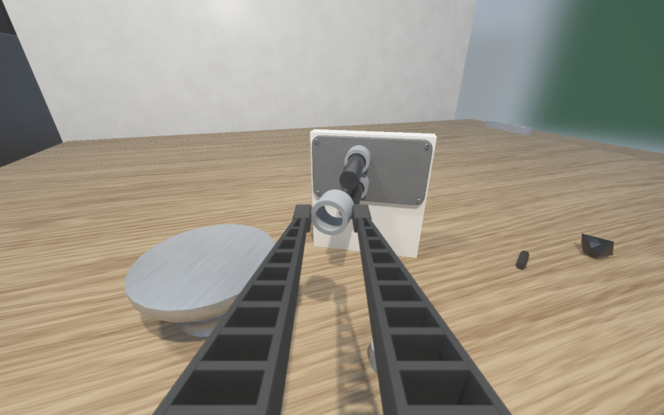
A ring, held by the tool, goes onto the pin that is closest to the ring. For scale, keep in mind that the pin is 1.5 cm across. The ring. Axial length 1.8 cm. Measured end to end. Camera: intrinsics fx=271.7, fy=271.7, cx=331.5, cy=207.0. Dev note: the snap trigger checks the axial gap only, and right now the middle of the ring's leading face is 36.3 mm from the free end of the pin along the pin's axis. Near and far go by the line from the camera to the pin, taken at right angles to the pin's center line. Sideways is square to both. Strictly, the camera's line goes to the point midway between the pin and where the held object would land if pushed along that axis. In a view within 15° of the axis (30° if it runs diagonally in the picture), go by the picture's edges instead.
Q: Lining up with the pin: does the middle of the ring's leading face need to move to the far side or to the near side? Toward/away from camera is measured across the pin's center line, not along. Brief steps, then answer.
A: Leading end at (337, 205), pin at (348, 180)
Gap along the axis ≈ 36.3 mm
Pushed straight on, it lands at (345, 186)
Its miss has a component of 6.4 px to the far side
Scale that way ≈ 1.21 px/mm
Offset = 6.4 / 1.21 = 5.3 mm
Answer: near side
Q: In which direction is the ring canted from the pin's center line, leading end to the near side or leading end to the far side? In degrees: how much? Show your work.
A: If it were straight, the ring would be seen about 27° from end-on
It's seen about 30° from end-on
Its rear end leans 30 - 27 = 3° to the far side, so its leading end points to the near side
Answer: near side, 3°
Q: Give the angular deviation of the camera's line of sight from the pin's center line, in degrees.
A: 22°
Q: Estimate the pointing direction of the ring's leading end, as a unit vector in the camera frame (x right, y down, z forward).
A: [0.29, -0.42, 0.86]
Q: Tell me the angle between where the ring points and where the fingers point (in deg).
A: 17°
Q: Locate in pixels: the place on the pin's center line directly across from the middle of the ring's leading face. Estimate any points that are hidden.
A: (340, 199)
